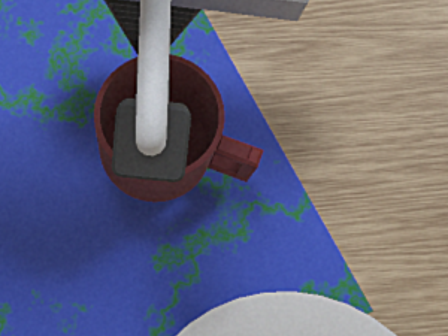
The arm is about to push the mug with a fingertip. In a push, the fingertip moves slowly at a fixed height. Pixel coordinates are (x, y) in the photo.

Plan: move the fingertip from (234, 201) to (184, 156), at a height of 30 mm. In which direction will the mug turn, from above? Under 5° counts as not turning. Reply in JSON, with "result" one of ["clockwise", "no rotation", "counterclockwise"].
{"result": "no rotation"}
